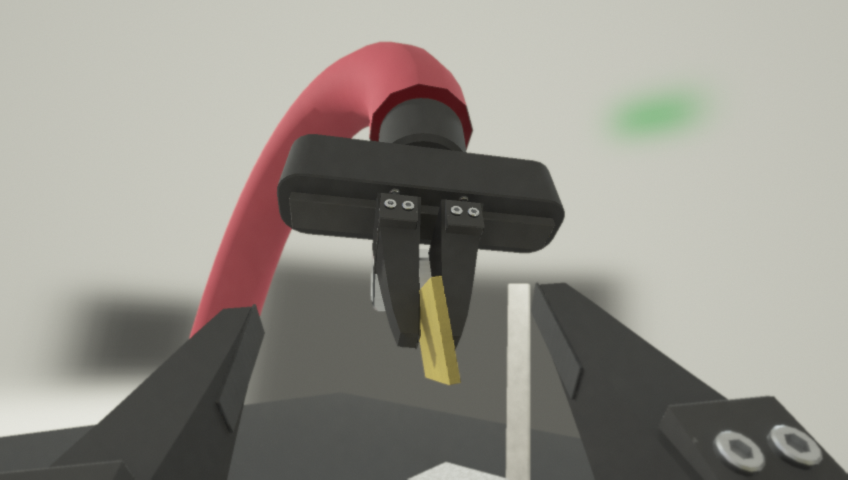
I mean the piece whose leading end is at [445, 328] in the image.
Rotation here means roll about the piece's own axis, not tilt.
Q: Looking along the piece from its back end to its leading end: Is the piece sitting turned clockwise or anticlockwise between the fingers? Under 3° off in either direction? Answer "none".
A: Clockwise
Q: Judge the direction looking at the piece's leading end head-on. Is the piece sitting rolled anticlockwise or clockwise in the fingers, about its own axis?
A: Anticlockwise
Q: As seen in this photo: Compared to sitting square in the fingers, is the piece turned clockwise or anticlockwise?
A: Anticlockwise
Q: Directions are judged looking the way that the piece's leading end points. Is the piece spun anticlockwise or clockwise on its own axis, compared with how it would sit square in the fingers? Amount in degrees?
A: Clockwise, 12.7°
